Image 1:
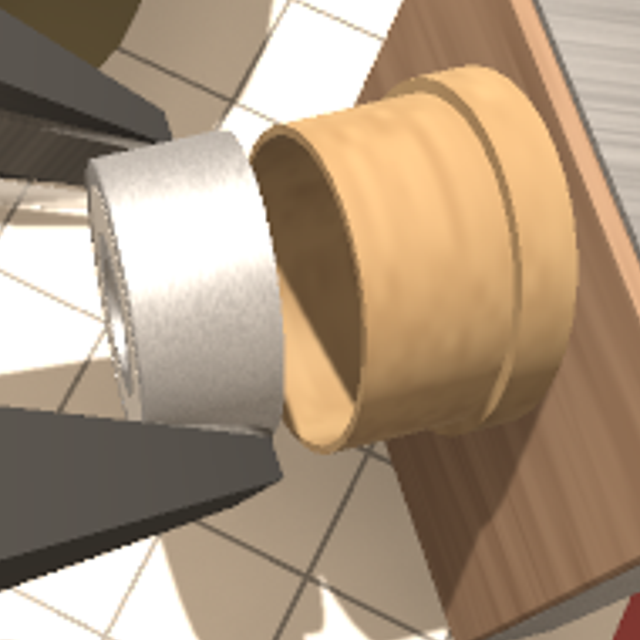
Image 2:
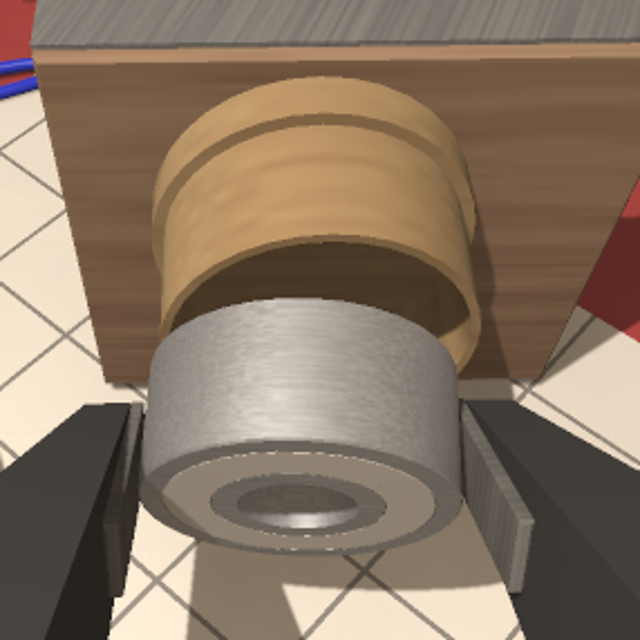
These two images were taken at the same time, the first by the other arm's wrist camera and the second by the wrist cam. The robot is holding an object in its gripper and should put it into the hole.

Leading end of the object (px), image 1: [244, 288]
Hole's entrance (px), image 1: [294, 296]
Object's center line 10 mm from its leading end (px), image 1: [178, 302]
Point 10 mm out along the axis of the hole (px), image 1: [231, 311]
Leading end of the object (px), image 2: [301, 383]
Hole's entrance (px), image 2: [318, 346]
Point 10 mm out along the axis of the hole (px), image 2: [322, 401]
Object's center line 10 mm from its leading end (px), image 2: [299, 444]
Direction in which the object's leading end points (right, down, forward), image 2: [0.06, -0.92, 0.40]
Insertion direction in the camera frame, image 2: [-0.01, -0.87, 0.49]
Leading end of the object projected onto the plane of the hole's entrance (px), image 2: [299, 343]
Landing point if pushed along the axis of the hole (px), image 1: [290, 277]
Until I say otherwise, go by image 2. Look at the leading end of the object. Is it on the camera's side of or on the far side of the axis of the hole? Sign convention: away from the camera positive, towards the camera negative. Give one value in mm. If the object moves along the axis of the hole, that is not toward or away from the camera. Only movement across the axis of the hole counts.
-1.0
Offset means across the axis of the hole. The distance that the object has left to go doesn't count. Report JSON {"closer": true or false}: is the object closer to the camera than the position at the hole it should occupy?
{"closer": true}
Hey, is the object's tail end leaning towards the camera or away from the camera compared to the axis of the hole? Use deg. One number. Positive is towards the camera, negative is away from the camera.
-6
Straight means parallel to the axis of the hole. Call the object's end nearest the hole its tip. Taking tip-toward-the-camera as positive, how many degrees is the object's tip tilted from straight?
6 degrees
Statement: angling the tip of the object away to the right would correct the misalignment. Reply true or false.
false
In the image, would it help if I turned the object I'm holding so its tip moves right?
No
